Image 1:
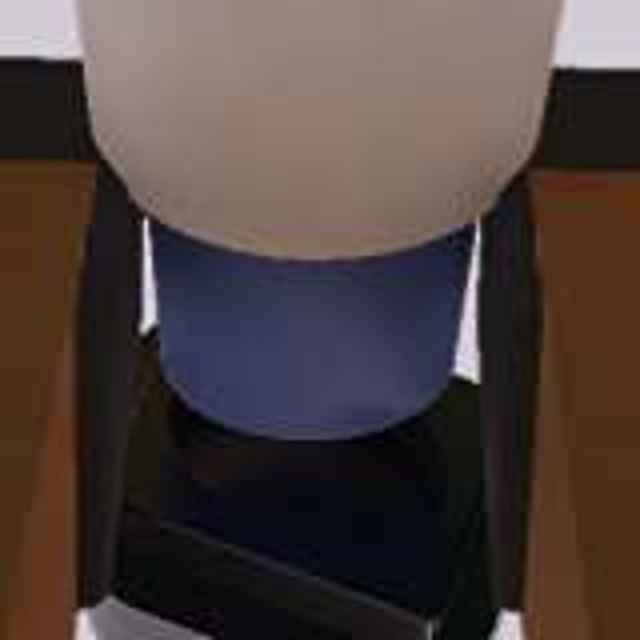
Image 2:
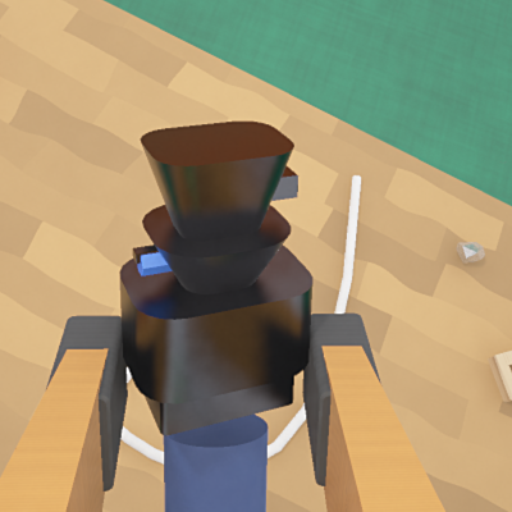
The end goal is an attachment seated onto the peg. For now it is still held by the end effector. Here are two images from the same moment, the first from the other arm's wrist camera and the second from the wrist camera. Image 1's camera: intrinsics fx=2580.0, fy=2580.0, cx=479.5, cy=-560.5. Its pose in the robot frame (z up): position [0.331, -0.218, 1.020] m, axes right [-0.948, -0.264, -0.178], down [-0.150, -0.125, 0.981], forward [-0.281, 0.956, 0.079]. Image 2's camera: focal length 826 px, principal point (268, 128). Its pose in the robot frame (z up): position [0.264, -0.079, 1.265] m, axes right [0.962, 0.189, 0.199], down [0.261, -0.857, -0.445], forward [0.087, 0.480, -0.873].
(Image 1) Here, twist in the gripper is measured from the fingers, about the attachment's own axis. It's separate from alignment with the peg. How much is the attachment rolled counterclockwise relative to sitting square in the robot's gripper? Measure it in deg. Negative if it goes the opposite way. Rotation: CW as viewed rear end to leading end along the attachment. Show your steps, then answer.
Across its leading end, its midline runs from (142, 384) to (476, 508)
Square in the fingers, that would run from (128, 444) to (486, 448)
So it's rolled about 19° counterclockwise
=> 19

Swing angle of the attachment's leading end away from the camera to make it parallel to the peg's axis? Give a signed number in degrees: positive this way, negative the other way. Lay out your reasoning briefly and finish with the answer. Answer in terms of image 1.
Leading end at (307, 446)
30 mm back along its center line: (302, 580)
If it were straight, that would be at (303, 565)
The difference has a component of 14.6 px closer to the camera
At about 13.26 px/mm, that's 14.6 / 13.26 = 1.1 mm
Its rear end leans asin(1.1 / 30) = 2° that way, so its leading end points farther from the camera
=> -2

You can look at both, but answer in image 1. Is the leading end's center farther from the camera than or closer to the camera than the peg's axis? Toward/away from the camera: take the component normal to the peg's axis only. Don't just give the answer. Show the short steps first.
Image 1: leading end at (307, 446), peg at (308, 352)
Image 2: leading end at (215, 393), peg at (215, 427)
Let g be the gap along the axis, d the offset away from image 1's camera, and s the offset to the right in image 1
s ≈ 0.1 mm
In image 1 it looks 6.2 mm out along the axis: 0.33 g - 0.95 d = 6.2
In image 2 it looks 5.9 mm out along the axis: 0.8 g + 0.6 d = 5.9
Solving: g = 9.7 mm, d = -3.1 mm
=> Closer

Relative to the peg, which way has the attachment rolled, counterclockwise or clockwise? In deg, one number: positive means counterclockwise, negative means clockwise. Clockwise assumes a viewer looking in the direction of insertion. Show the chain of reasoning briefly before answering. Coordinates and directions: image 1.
Across its leading end, its midline runs from (142, 384) to (476, 508)
Matched to the peg, that would run from (128, 444) to (486, 448)
So it's rolled about 19° counterclockwise
=> 19
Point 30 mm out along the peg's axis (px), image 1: (304, 486)
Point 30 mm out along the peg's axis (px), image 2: (216, 287)
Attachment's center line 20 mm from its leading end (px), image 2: (216, 299)
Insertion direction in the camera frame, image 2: [-0.02, 0.96, 0.29]
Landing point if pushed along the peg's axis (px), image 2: (215, 438)
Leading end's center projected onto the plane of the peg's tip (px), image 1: (309, 400)
